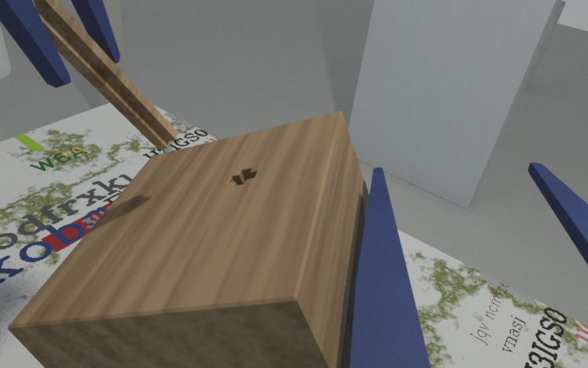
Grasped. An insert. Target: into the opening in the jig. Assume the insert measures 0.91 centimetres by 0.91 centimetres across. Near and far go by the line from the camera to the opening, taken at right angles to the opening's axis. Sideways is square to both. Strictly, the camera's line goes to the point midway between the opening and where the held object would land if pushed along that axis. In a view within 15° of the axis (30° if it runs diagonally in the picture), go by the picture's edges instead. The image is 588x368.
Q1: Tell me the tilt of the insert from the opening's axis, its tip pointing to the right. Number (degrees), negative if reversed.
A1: 11
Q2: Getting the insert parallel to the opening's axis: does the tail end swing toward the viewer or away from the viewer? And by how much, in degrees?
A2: 24 degrees away
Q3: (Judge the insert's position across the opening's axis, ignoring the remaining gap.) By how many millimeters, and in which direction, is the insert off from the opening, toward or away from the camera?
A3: 14 mm away from the camera
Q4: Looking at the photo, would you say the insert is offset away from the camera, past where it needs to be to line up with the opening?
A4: Yes
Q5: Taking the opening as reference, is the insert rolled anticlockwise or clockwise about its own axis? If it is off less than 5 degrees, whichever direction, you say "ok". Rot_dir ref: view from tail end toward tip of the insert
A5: ok
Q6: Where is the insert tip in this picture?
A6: (165, 138)
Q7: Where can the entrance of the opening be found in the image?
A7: (242, 176)
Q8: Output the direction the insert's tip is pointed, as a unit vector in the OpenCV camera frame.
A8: [0.33, 0.50, 0.80]
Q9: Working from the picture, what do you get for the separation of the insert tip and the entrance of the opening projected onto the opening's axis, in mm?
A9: 20
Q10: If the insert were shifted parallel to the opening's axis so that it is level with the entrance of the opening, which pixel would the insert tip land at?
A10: (190, 184)
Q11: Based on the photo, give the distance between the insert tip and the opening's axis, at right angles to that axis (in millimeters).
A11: 22
